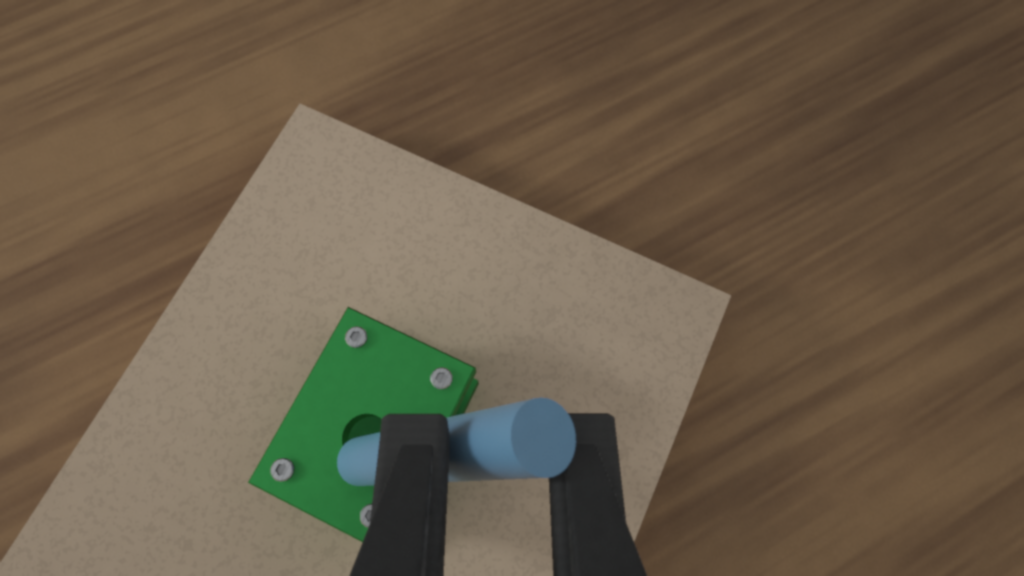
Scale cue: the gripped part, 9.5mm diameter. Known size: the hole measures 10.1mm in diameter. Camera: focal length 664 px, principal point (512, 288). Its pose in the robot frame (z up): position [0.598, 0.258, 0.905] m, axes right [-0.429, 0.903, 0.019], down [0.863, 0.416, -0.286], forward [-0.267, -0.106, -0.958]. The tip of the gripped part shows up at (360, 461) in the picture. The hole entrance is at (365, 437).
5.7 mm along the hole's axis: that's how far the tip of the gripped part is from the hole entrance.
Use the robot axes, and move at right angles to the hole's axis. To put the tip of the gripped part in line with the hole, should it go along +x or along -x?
-x
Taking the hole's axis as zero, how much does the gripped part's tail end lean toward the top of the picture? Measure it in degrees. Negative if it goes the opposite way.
1
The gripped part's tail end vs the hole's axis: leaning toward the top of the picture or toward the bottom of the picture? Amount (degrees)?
Up, 1°
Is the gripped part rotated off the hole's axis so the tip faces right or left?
Left
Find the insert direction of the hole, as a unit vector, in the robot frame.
[0.00, 0.00, -1.00]
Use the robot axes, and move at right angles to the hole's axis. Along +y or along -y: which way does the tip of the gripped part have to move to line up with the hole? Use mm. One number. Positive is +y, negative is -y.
-3
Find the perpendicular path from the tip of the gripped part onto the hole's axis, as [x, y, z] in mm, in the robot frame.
[-4.4, -2.5, 0.0]
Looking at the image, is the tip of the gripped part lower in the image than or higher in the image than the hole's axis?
Lower
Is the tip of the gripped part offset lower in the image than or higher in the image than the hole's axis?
Lower
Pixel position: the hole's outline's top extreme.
(367, 413)
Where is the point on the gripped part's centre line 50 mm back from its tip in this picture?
(482, 445)
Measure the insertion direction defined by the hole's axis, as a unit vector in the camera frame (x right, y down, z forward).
[-0.02, 0.29, 0.96]
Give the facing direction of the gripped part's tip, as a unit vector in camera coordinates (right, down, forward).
[-0.53, 0.26, 0.81]
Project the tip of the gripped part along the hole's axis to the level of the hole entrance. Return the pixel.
(365, 462)
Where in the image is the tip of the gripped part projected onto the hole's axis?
(360, 435)
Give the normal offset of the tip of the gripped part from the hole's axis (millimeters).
5 mm
